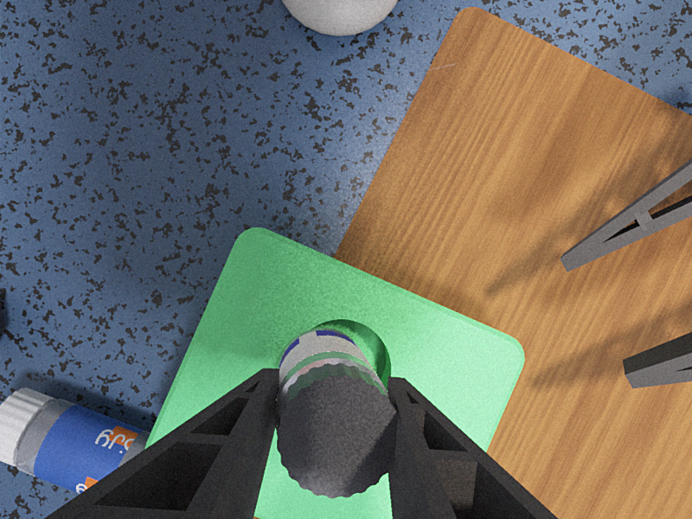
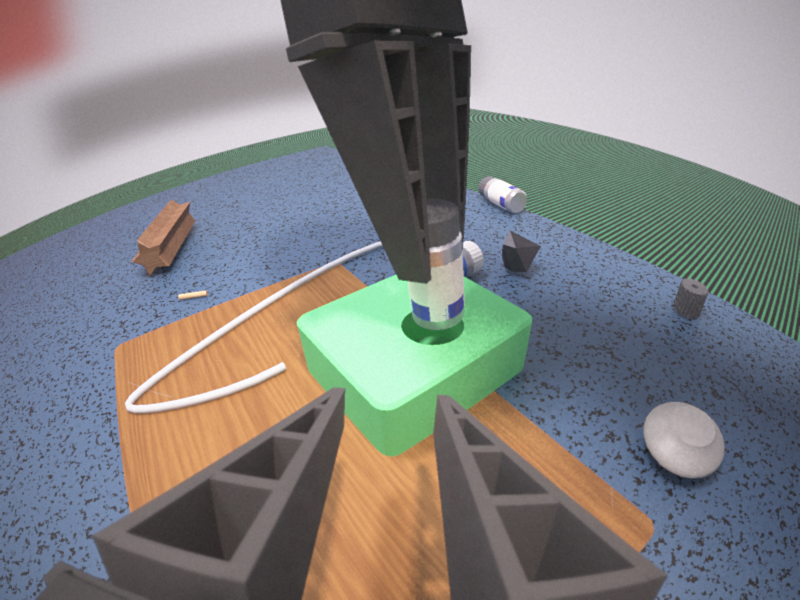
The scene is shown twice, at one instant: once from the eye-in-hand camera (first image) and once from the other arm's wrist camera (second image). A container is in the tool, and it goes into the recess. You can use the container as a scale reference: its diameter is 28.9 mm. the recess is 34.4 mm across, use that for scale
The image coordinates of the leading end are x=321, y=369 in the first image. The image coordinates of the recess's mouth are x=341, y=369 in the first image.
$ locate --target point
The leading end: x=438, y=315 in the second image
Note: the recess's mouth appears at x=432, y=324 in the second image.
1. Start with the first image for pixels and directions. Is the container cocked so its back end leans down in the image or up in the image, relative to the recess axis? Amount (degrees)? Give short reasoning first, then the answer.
Leading end at x=321, y=369
50 mm back along its center line: x=334, y=417
If it were straight, that would be at x=314, y=409
The difference has a component of 8.5 px down in the image
At about 4.12 px/mm, that's 8.5 / 4.12 = 2.1 mm
Its back end leans asin(2.1 / 50) = 2° that way, so its leading end points up in the image
So: 2° down
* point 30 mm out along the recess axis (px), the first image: x=341, y=390
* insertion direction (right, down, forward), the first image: [-0.01, 0.01, 1.00]
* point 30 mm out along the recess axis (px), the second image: x=432, y=277
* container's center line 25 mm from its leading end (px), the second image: x=435, y=277
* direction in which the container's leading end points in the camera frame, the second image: [0.13, 0.78, 0.62]
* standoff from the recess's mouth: 2.6 mm
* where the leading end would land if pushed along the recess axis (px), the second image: x=438, y=318
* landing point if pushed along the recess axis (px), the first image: x=322, y=367
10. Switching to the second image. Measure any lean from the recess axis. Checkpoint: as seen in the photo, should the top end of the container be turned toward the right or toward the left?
right
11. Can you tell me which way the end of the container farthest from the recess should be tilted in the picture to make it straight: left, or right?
Right
